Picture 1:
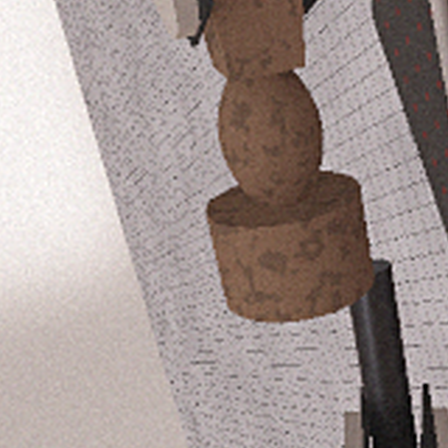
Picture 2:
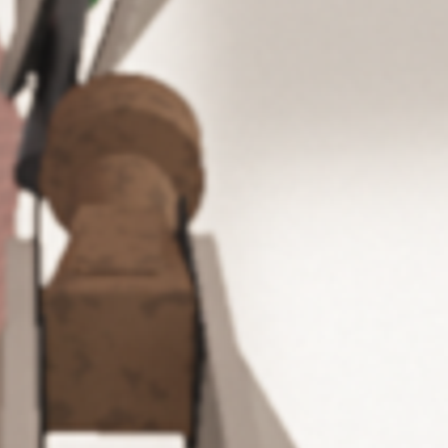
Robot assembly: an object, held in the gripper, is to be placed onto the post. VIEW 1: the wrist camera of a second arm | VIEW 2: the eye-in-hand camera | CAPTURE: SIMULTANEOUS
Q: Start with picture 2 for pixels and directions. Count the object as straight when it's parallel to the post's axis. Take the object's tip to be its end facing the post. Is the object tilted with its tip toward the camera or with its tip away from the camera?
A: It's tilted 6° with its tip away from the camera.
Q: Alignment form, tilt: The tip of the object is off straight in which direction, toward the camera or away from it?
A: The tip is off straight by 6° away from the camera.
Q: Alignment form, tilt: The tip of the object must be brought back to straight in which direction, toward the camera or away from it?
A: The tip must be brought back 6° toward the camera.
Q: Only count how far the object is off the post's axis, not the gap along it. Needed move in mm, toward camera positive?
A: -6.7 mm
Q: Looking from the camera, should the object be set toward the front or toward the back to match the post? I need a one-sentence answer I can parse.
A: It should be set toward the back.
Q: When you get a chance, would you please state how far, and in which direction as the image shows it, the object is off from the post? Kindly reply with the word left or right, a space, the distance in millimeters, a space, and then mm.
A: right 9.3 mm
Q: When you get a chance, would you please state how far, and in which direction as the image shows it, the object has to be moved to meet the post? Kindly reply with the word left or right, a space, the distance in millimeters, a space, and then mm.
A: left 9.3 mm
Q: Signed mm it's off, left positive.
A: -9.3 mm
